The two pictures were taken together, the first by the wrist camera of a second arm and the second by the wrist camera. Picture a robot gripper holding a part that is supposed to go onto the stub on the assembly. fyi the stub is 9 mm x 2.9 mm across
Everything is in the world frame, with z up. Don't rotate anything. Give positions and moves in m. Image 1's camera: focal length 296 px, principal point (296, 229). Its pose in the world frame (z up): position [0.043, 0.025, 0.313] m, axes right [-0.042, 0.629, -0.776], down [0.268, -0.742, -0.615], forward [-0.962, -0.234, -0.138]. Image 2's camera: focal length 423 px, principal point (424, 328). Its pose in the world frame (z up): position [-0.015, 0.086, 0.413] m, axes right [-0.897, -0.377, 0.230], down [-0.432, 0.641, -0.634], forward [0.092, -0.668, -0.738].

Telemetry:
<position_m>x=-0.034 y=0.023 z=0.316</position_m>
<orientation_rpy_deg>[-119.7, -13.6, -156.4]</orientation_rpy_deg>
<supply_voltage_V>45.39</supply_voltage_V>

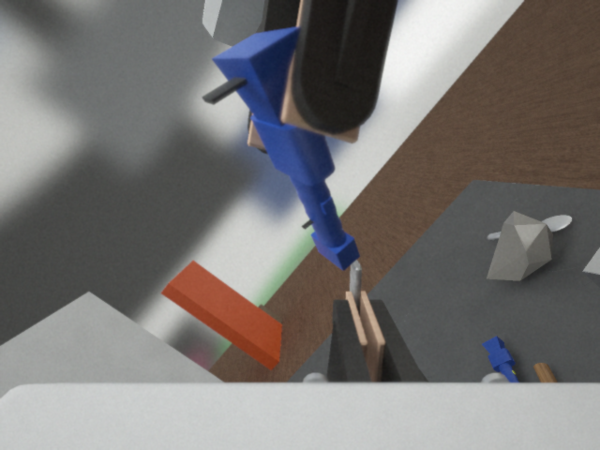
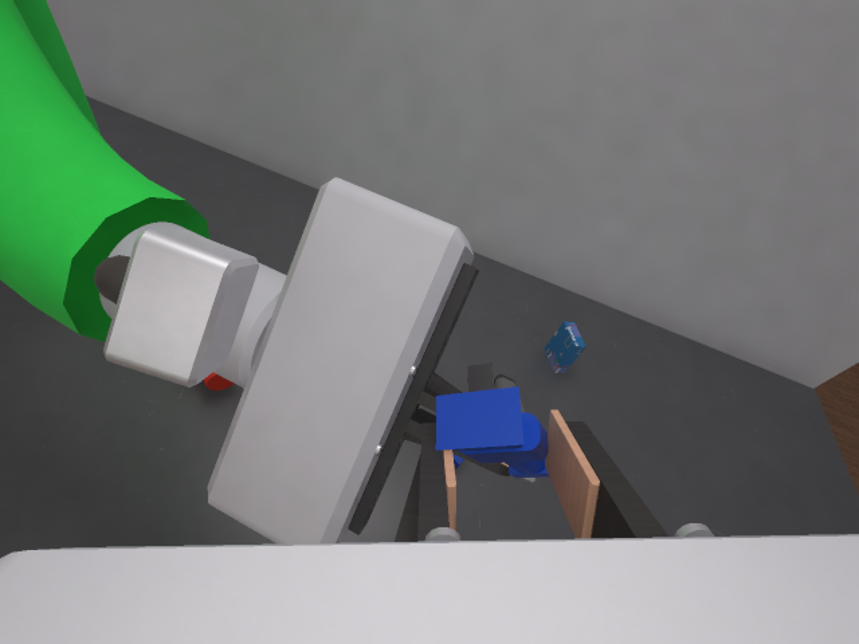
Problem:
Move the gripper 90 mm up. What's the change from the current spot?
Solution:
x=0.000 y=0.000 z=0.090
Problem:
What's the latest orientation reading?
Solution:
[-119.7, -13.6, -156.4]
